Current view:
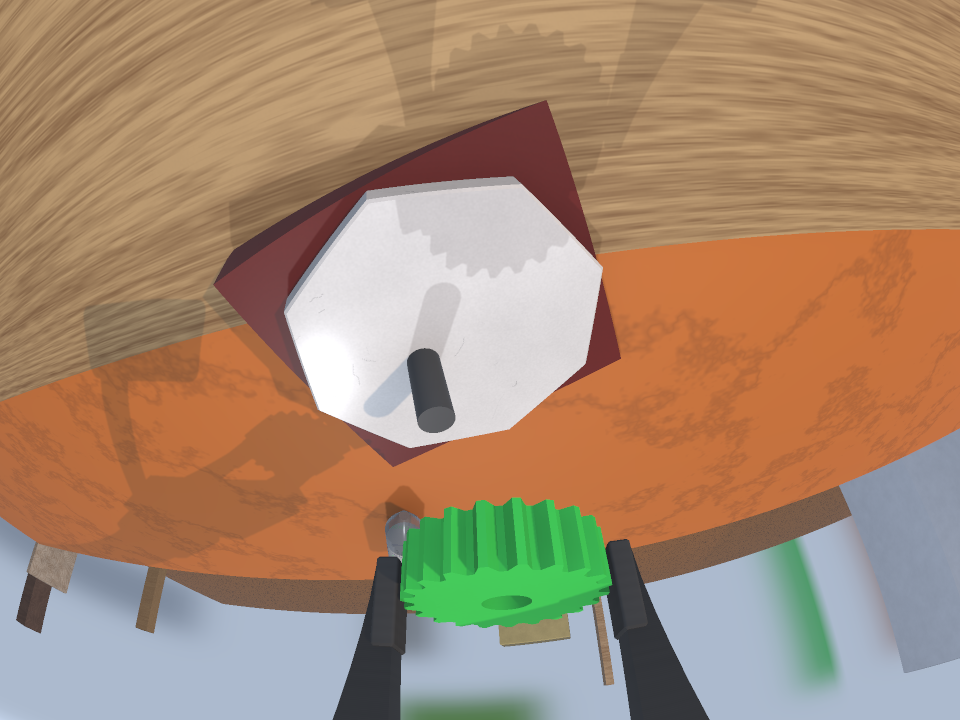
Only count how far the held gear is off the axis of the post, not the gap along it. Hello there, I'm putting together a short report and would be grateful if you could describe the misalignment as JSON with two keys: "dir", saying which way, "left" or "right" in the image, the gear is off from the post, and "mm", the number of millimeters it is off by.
{"dir": "right", "mm": 6.8}
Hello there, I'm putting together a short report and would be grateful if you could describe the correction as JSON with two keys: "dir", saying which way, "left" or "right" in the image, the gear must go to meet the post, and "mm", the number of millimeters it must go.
{"dir": "left", "mm": 6.8}
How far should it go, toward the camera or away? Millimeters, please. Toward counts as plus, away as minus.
+5.9 mm
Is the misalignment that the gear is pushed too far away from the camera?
Yes
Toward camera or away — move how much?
5.9 mm toward the camera.
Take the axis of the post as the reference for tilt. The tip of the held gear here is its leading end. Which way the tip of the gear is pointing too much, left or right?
It points too much to the right.
